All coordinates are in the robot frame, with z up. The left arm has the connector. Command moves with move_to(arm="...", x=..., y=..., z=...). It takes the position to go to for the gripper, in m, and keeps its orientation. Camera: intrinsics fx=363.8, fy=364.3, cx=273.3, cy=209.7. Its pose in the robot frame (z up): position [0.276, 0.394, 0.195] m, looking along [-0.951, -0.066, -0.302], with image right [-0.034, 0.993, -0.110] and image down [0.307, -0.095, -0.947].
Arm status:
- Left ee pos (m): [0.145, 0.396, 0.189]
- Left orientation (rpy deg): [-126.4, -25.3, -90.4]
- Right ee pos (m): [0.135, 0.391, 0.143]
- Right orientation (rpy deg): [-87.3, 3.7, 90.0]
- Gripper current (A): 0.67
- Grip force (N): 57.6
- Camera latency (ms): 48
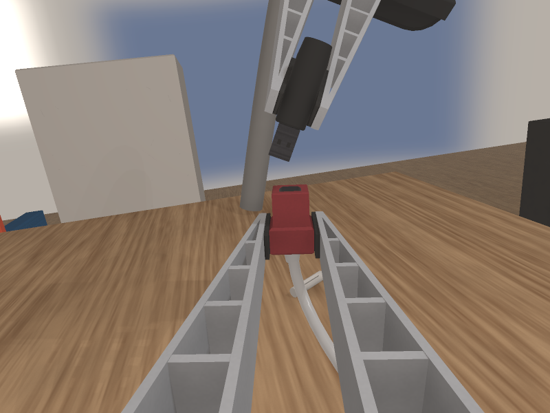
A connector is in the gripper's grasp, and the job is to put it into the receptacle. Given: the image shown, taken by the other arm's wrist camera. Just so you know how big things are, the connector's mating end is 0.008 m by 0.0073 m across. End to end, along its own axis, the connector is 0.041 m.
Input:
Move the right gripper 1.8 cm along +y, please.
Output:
move_to(arm="right", x=0.135, y=0.409, z=0.143)
